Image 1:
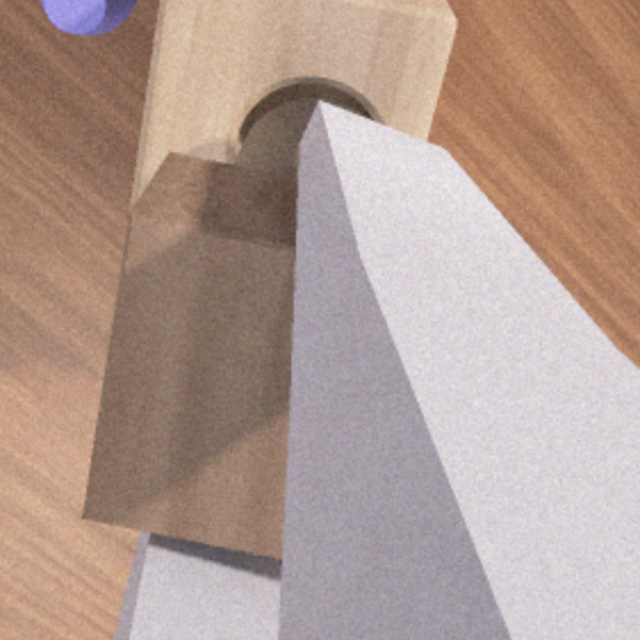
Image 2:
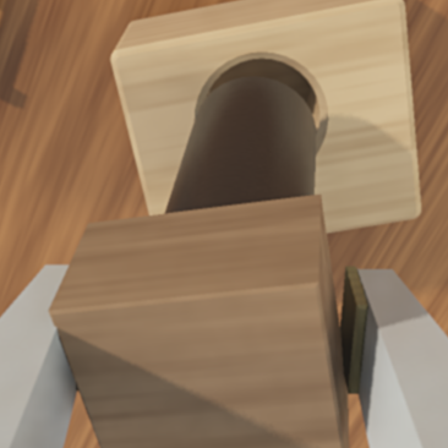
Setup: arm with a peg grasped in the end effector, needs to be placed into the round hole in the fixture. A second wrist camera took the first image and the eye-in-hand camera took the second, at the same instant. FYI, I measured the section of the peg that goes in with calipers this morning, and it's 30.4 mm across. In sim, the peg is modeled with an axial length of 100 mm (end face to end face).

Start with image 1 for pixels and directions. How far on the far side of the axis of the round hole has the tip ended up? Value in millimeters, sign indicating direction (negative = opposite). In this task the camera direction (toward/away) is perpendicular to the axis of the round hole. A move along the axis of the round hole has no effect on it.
-1.4

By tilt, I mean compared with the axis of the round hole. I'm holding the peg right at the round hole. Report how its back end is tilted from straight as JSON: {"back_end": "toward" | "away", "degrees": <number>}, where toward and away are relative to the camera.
{"back_end": "toward", "degrees": 7}

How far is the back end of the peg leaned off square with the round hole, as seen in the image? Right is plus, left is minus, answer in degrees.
-4°

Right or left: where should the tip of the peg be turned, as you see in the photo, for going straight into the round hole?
left

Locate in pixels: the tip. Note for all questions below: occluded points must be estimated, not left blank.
(314, 170)

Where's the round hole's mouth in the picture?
(308, 155)

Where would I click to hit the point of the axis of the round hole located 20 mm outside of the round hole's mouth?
(310, 194)

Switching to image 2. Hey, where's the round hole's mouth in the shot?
(261, 120)

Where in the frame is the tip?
(255, 133)

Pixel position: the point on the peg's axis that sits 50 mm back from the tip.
(236, 236)

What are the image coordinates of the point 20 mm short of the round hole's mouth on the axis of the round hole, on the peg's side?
(262, 145)

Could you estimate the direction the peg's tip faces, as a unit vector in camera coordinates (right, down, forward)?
[0.10, -0.59, 0.80]

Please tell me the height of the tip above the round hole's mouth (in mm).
11.6 mm

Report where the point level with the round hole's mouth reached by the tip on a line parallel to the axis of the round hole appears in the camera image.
(254, 119)

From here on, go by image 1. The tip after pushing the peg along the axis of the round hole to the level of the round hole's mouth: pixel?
(312, 149)
